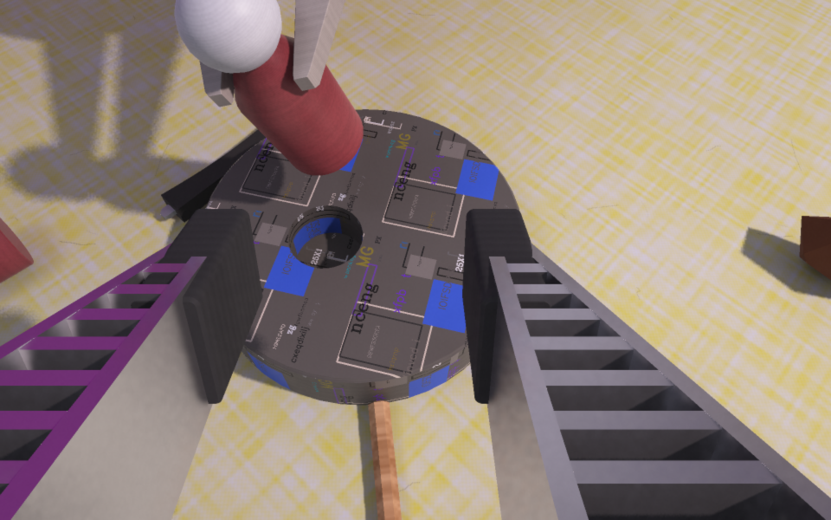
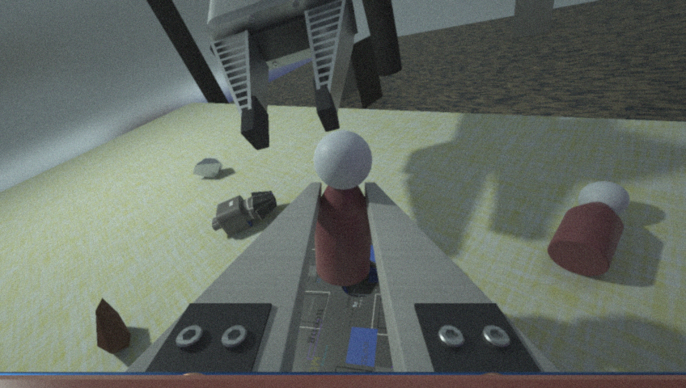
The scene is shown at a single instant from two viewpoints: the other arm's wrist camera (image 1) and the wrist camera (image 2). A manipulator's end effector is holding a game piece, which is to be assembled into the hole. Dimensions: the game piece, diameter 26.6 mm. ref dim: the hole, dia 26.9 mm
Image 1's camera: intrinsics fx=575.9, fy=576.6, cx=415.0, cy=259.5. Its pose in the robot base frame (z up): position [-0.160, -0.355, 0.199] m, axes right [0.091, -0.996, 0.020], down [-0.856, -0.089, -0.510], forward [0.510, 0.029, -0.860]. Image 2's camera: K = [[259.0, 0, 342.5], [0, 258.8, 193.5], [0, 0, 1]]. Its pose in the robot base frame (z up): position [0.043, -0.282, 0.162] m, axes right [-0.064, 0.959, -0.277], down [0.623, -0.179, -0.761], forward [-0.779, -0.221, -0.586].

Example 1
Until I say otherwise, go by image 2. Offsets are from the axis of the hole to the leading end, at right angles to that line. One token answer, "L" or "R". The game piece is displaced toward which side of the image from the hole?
L

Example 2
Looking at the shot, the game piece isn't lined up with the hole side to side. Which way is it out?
Left

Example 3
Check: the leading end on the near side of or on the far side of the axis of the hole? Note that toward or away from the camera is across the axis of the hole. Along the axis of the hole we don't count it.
Near side

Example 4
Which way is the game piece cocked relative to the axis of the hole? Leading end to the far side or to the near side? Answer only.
Near side

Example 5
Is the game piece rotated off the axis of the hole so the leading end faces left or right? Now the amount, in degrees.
18.8° left

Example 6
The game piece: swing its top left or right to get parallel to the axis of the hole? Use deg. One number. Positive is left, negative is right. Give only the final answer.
+18.8
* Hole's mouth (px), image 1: (325, 235)
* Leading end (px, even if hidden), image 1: (325, 139)
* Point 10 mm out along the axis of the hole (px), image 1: (322, 220)
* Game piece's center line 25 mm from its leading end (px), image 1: (289, 94)
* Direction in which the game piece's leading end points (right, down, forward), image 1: [0.26, 0.31, 0.92]
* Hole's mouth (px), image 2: (360, 277)
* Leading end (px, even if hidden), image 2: (342, 267)
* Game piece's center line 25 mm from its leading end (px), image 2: (342, 224)
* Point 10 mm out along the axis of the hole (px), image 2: (356, 267)
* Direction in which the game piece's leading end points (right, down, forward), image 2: [0.00, 0.90, 0.43]
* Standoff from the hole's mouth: 33.2 mm
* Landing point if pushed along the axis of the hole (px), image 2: (358, 301)
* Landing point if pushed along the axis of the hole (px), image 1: (335, 200)

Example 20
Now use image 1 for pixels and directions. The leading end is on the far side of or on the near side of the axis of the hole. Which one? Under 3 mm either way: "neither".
Far side
